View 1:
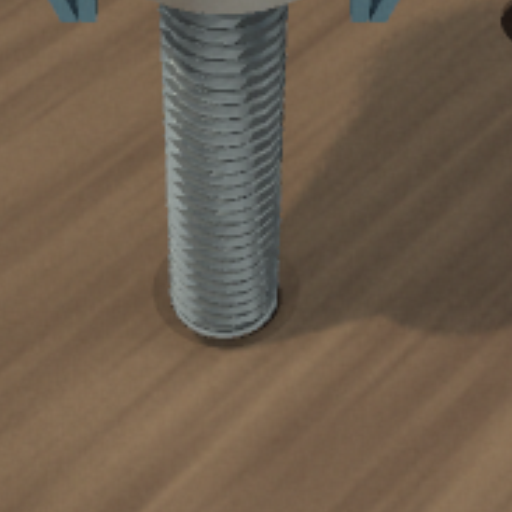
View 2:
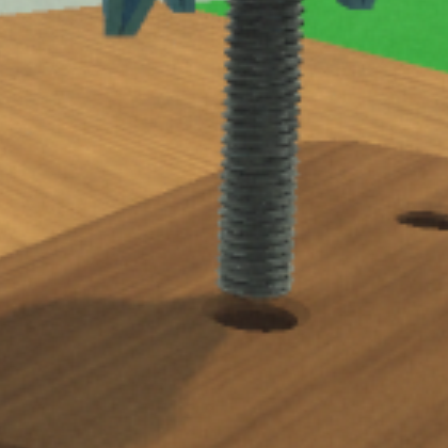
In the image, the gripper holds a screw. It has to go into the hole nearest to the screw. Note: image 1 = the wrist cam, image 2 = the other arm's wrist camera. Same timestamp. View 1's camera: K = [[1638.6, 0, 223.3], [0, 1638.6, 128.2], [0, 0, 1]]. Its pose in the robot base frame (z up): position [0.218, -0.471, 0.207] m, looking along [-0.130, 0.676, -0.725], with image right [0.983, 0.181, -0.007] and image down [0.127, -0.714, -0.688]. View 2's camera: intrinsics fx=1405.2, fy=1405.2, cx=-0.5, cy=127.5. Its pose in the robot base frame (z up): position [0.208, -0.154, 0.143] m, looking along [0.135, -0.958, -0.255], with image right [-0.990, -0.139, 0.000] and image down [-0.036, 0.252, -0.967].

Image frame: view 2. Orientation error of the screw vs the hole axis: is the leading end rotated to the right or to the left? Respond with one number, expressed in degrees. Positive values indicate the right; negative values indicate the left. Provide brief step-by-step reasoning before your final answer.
Leading end at (254, 287)
30 mm back along its center line: (261, 99)
If it were straight, that would be at (263, 100)
The difference has a component of 1.9 px to the left
At about 6.77 px/mm, that's 1.9 / 6.77 = 0.3 mm
Its back end leans asin(0.3 / 30) = 1° that way, so its leading end points to the right
=> 1
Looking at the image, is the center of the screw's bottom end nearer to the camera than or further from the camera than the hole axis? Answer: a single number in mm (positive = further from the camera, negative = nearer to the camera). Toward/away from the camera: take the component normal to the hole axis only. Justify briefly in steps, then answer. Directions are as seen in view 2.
View 2: leading end at (254, 287), hole at (256, 310)
View 1: leading end at (223, 297), hole at (226, 288)
Let g be the gap along the axis, d the offset away from view 2's camera, and s the offset to the right in view 2
s ≈ -0.5 mm
In view 2 it looks 3.5 mm out along the axis: 0.93 g + 0.37 d = 3.5
In view 1 it looks -1.0 mm out along the axis: 0.61 g - 0.77 d + 0.19 s = -1.0
Solving: g = 2.5 mm, d = 3.2 mm
=> 3.2
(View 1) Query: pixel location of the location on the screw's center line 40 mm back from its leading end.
(223, 35)
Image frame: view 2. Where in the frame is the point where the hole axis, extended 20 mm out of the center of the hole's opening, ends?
(262, 186)
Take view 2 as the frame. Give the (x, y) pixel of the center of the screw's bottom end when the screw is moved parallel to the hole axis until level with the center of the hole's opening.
(253, 302)
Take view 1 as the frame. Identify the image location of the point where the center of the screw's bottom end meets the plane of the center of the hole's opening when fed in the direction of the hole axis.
(223, 311)
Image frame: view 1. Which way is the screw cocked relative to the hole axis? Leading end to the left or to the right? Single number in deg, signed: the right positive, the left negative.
0
